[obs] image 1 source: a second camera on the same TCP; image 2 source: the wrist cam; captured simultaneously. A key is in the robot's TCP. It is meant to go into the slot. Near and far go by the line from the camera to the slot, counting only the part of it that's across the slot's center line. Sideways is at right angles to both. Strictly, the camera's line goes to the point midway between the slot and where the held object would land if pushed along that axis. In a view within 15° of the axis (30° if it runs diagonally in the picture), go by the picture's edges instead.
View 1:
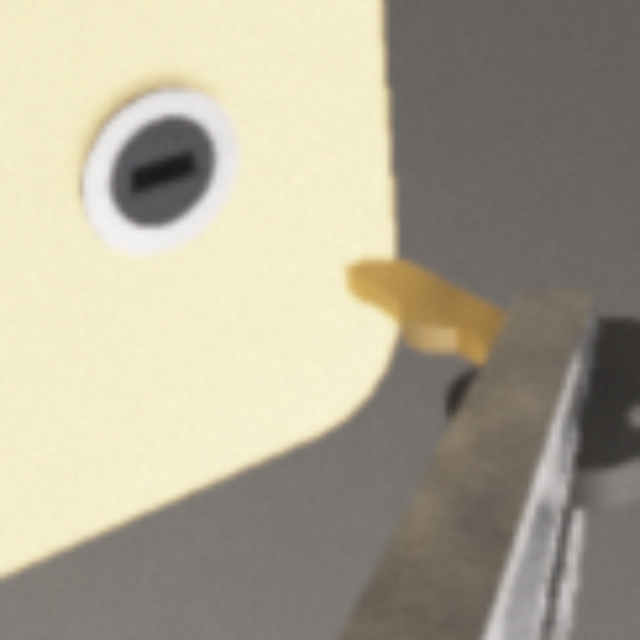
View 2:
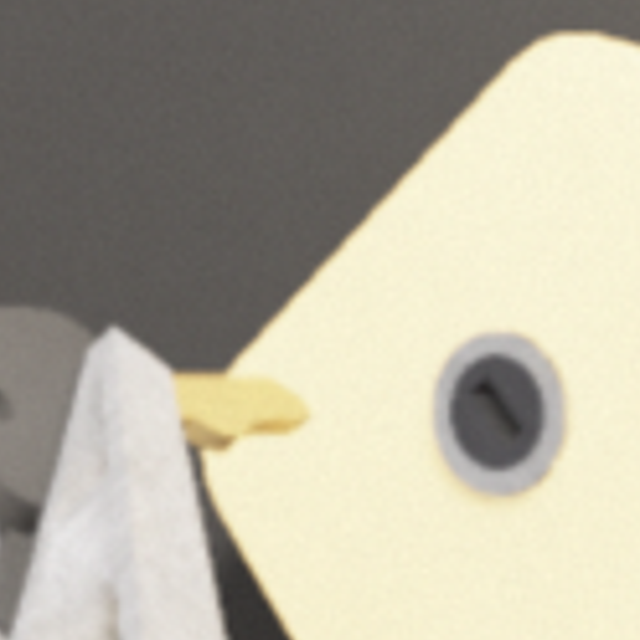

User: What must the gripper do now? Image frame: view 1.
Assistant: It's lined up and straight, so push it straight in.
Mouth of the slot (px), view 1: (163, 171)
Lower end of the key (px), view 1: (354, 273)
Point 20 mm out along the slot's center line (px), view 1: (258, 222)
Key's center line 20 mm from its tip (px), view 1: (475, 339)
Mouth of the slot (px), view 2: (496, 411)
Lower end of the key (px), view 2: (299, 414)
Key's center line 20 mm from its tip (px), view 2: (172, 415)
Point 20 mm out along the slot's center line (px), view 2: (399, 413)
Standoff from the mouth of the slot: 38.0 mm
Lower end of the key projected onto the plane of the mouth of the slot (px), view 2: (496, 411)
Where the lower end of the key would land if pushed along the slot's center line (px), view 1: (163, 171)
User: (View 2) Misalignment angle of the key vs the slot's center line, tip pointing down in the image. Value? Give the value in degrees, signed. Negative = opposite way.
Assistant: 0
